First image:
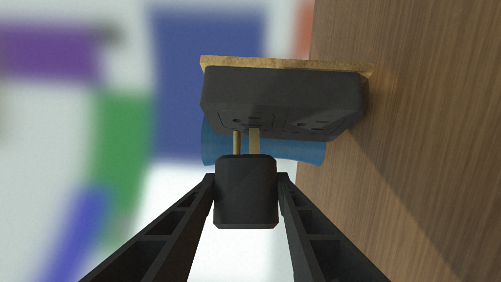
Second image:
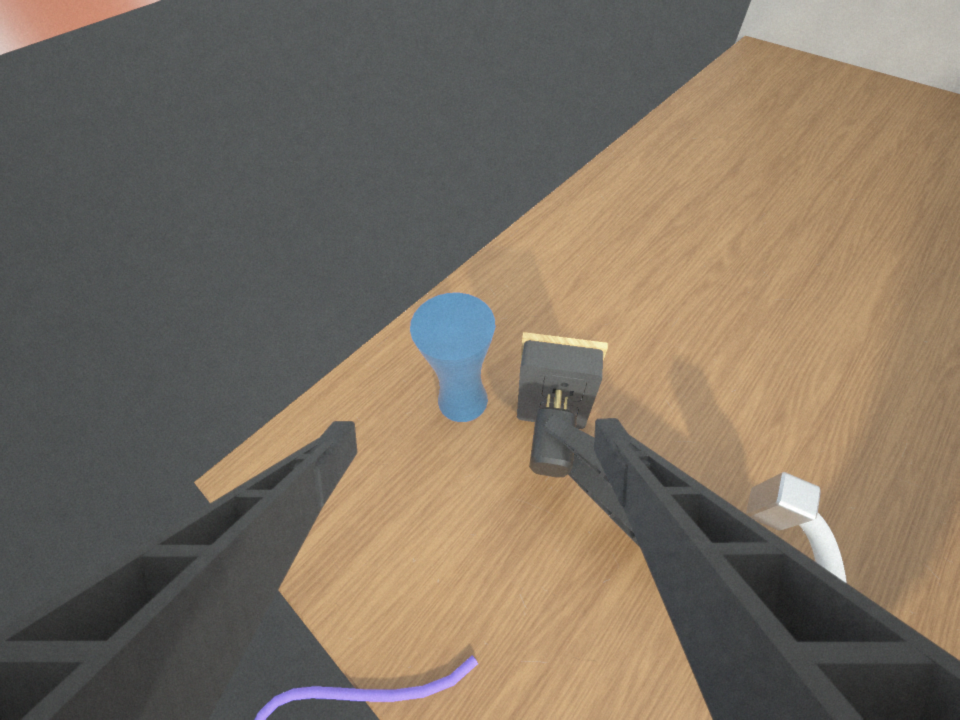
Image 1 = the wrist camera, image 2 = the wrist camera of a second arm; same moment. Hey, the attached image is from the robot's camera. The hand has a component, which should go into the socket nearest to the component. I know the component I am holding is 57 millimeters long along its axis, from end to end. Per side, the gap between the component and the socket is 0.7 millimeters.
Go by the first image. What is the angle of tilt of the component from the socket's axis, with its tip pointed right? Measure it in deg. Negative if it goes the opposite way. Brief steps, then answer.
Tip at [246, 131]
50 mm back along its center line: [246, 214]
If it were straight, that would be at [239, 213]
The difference has a component of 7.0 px right
At about 1.75 px/mm, that's 7.0 / 1.75 = 4.0 mm
Its rear end leans asin(4.0 / 50) = 5° that way, so its tip points left
Answer: -5

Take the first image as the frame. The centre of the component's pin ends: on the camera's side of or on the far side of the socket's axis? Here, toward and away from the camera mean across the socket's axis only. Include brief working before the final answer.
The first image: tip at [246, 131], socket at [246, 121]
The second image: tip at [558, 394], socket at [563, 388]
Let g be the gap along the axis, d the offset away from the first image's camera, and s the offset to the right in the first image
s ≈ 0.2 mm
In the first image it looks 6.1 mm out along the axis: 0.93 g + 0.36 d = 6.1
In the second image it looks -3.6 mm across the axis (right is positive): -0.99 d - 0.14 s = -3.6
Solving: g = 5.2 mm, d = 3.6 mm
Answer: Far side

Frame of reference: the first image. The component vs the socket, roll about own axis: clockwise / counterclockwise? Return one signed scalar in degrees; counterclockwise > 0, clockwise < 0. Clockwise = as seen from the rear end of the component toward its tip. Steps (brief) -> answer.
Across its tip, its midline runs from [233, 131] to [259, 130]
Matched to the socket, that would run from [233, 131] to [259, 130]
So it's rolled about 0°
Answer: 0
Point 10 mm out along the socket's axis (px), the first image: [245, 136]
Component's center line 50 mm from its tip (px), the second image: [551, 459]
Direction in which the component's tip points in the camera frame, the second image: [0.18, -0.86, 0.48]
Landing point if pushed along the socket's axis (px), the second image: [558, 388]
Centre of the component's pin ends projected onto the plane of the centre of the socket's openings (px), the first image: [246, 123]
